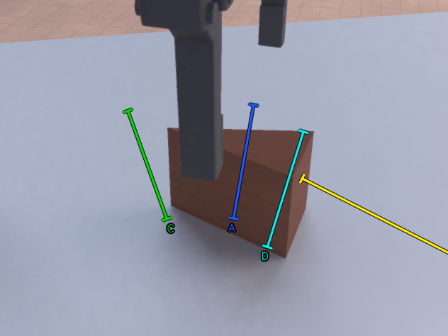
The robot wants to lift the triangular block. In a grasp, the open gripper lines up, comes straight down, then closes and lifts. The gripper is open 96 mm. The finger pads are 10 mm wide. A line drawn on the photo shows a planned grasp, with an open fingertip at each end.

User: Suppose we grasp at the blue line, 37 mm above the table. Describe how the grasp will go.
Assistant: It's held firmly, and lifts cleanly.
